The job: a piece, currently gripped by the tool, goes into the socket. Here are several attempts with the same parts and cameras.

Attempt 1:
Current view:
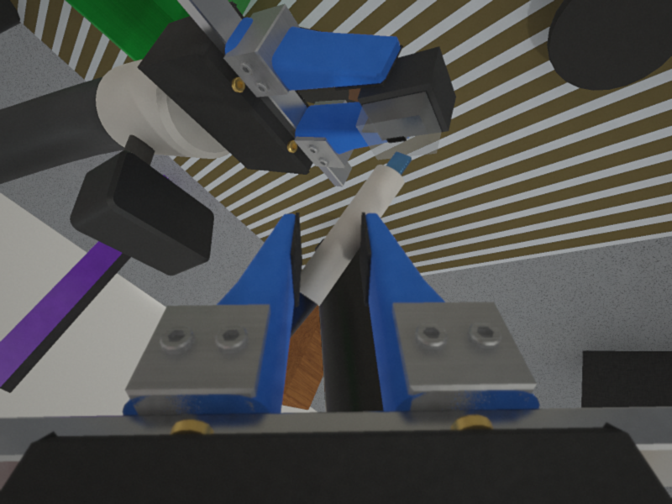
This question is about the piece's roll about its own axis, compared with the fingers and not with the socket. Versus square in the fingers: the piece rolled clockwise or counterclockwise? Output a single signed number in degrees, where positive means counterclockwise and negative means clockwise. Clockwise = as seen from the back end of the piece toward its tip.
22
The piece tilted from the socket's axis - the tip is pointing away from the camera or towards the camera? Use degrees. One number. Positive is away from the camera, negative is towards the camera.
-8
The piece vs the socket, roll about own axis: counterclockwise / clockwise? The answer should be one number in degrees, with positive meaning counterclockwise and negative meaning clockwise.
-13
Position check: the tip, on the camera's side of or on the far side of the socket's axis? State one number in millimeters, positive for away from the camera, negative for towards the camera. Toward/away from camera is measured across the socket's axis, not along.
-1.0
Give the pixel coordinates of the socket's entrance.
[396, 139]

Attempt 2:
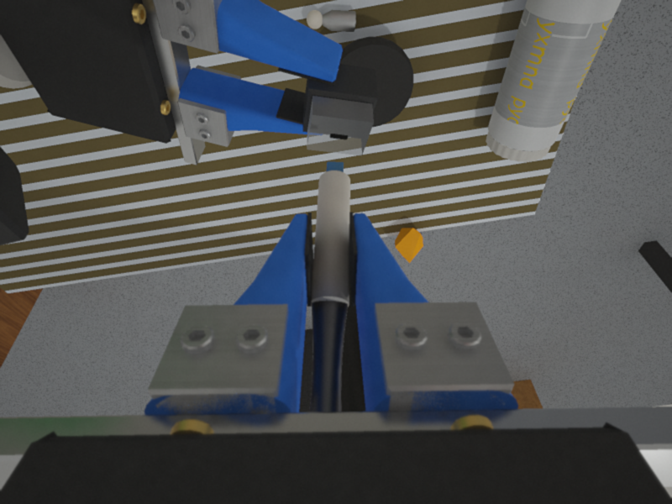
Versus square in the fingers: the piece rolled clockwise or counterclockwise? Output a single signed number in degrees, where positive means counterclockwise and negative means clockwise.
0
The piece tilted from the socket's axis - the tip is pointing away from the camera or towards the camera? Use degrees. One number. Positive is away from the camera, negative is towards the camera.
7
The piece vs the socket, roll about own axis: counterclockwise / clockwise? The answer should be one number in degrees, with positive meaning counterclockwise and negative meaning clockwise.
10
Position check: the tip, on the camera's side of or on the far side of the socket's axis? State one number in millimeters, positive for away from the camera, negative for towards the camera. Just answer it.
-1.0
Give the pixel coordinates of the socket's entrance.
[338, 136]

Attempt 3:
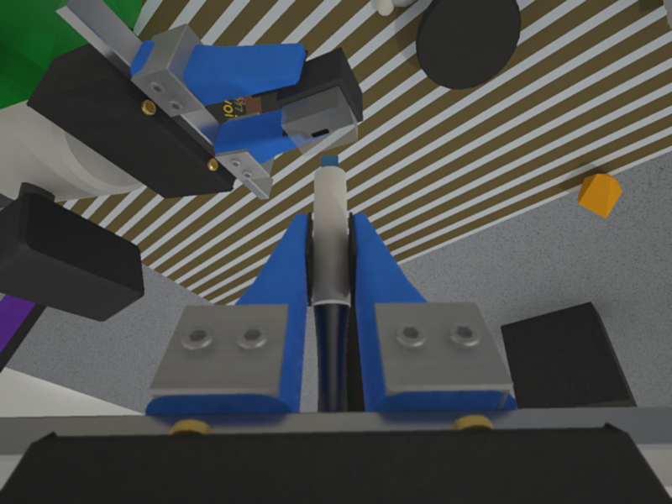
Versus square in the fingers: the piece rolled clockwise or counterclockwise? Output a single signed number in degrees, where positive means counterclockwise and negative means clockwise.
0
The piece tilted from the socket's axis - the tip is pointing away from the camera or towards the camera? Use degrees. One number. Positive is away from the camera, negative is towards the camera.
2
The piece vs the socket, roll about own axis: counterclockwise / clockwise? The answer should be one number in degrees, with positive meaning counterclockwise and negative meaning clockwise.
-25
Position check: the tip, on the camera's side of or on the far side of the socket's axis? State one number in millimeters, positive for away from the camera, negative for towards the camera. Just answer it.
0.4
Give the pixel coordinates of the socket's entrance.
[320, 133]

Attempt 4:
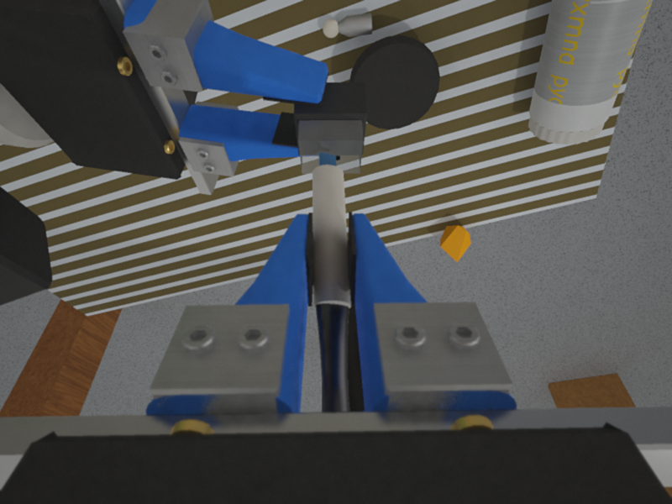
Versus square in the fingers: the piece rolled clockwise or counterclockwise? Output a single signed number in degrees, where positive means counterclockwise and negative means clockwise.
-23
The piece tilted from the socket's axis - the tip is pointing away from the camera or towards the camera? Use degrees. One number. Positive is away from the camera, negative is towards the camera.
0
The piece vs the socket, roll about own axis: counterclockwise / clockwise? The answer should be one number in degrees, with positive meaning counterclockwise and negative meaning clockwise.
-23
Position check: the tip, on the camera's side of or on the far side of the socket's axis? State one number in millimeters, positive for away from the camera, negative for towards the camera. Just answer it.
-4.0
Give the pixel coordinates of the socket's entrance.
[330, 158]

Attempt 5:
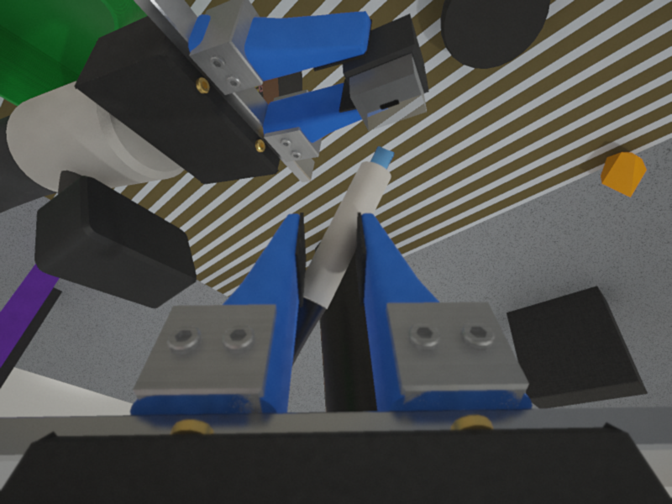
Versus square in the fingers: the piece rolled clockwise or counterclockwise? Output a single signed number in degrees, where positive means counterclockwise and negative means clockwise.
2
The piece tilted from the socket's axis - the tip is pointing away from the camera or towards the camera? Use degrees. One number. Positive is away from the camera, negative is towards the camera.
-5
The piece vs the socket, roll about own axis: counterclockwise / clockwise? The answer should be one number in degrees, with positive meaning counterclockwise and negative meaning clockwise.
-25
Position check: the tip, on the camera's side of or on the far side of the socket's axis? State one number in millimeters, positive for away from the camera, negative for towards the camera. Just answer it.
0.3
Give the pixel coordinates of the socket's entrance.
[389, 104]

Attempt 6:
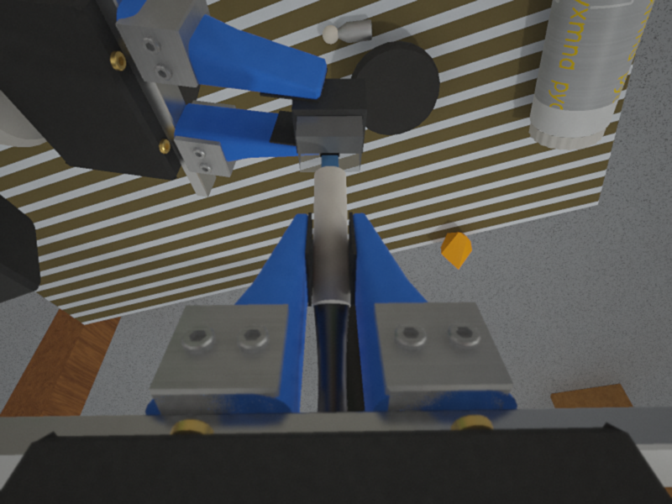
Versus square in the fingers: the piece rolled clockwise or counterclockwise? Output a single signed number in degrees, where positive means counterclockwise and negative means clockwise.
0
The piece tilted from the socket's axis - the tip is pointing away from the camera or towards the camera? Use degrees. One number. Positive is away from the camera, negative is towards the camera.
0
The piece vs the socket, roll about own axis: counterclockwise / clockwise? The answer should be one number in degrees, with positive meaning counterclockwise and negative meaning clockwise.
0
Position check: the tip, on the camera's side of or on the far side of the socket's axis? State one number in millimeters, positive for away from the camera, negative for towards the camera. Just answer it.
0.0
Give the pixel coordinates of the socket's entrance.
[329, 155]

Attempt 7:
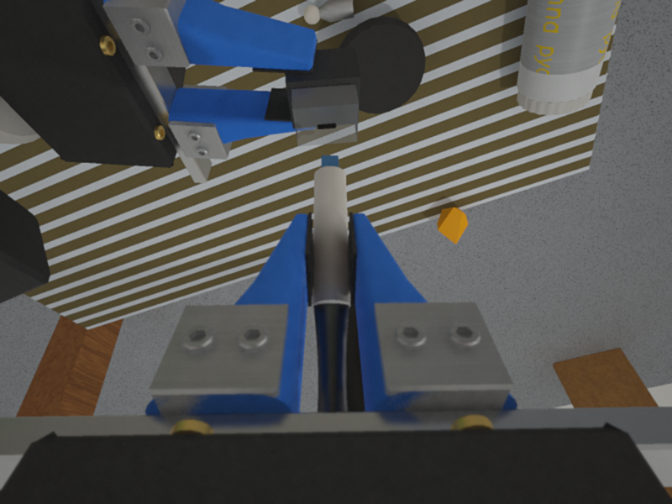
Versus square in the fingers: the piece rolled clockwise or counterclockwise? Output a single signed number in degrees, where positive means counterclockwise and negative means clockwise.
0
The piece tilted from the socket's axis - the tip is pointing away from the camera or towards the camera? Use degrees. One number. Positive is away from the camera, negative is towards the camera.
2
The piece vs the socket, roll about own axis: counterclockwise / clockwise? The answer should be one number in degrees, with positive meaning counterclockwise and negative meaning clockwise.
-2
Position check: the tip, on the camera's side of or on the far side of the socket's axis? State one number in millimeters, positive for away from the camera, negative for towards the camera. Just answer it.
3.3
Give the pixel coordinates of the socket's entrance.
[326, 126]
